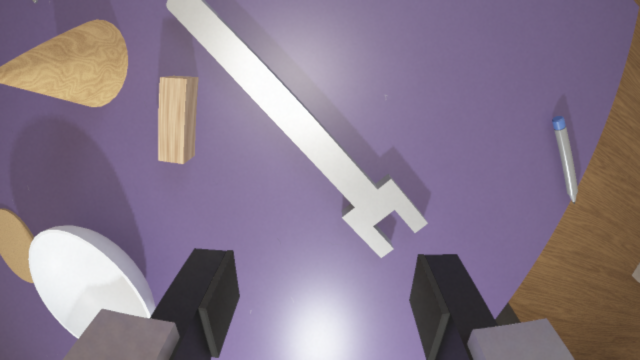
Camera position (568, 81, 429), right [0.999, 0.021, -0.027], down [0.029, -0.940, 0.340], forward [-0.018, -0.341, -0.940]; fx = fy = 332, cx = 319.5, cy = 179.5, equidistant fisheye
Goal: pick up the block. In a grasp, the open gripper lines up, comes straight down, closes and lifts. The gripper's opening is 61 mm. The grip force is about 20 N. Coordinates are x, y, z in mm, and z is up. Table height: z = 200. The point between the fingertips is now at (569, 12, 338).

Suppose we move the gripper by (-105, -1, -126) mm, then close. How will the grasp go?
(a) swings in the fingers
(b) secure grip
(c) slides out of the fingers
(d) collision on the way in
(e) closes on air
b
